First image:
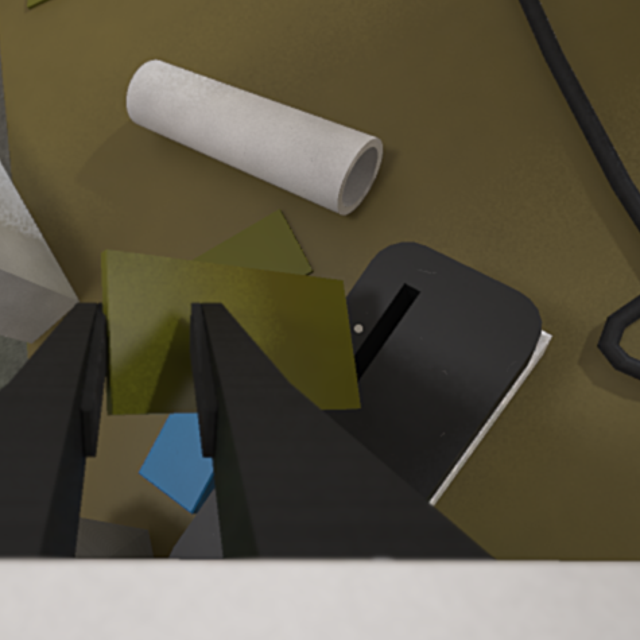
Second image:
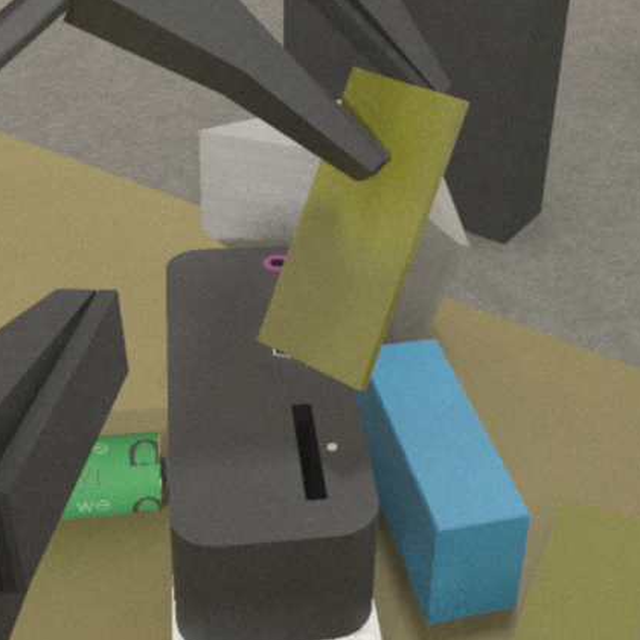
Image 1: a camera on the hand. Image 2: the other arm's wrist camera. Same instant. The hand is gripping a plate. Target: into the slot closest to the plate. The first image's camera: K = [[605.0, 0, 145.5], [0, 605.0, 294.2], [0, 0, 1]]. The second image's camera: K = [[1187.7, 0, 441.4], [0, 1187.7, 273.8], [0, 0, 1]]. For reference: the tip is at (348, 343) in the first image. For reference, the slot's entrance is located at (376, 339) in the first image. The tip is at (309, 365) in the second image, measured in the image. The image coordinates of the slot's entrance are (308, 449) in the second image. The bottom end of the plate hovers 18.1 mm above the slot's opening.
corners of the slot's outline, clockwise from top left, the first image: (404, 282), (421, 291), (348, 396), (332, 385)
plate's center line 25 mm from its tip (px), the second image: (349, 252)
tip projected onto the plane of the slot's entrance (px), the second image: (308, 433)
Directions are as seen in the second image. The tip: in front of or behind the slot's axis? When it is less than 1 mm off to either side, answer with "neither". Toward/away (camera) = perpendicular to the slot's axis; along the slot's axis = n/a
behind
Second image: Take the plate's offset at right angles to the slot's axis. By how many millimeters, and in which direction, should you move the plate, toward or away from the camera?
5.4 mm toward the camera
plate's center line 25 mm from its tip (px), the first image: (264, 338)
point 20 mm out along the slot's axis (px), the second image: (310, 373)
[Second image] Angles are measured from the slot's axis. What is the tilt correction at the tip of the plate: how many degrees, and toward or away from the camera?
26° away from the camera
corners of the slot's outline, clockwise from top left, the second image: (290, 404), (311, 403), (328, 499), (305, 500)
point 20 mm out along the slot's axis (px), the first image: (362, 323)
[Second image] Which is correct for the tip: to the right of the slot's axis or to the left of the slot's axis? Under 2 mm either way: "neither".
neither
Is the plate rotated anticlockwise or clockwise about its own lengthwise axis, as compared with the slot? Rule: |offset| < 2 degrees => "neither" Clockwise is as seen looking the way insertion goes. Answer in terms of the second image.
anticlockwise
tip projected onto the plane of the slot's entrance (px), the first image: (362, 356)
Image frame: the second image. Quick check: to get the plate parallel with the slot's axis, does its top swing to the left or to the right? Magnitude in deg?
18 degrees left
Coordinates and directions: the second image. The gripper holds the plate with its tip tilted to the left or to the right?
The tip is tilted to the left.
